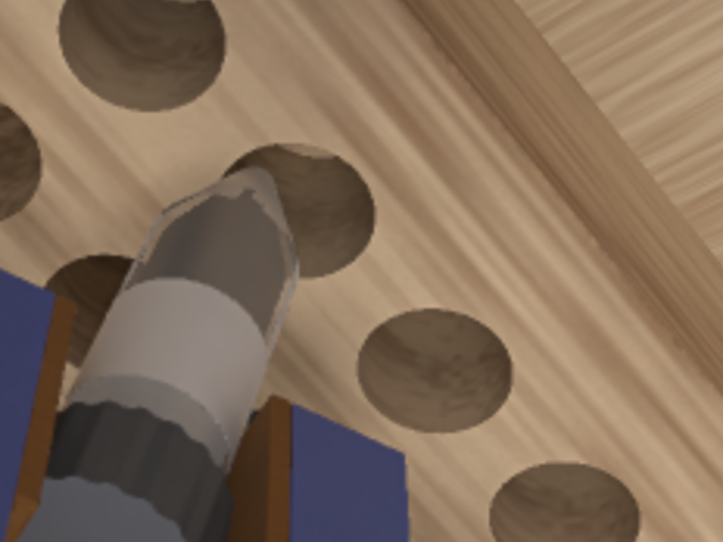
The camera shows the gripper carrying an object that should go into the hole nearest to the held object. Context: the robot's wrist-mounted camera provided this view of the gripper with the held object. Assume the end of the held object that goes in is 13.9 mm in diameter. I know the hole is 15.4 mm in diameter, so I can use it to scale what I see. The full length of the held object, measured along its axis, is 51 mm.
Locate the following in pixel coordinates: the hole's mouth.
(294, 212)
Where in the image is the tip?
(256, 181)
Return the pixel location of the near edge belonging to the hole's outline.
(309, 145)
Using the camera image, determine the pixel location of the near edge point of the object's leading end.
(259, 167)
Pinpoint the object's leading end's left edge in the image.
(238, 176)
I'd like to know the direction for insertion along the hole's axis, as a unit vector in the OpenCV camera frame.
[0.11, -0.50, 0.86]
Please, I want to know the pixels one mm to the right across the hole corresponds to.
10.6
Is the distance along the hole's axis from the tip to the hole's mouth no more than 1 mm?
Yes
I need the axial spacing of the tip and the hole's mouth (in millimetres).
0.4 mm
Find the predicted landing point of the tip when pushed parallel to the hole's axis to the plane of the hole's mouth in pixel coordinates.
(256, 179)
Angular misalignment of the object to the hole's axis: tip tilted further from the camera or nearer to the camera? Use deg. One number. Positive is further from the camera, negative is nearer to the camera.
-3
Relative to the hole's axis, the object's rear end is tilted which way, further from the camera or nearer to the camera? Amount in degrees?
Further, 3°
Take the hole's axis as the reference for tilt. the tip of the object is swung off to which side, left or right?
right
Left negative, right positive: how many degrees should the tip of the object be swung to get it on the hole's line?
-6°
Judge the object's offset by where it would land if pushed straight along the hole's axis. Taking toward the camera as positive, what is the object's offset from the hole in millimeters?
2.7 mm
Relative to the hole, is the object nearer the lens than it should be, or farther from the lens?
Nearer
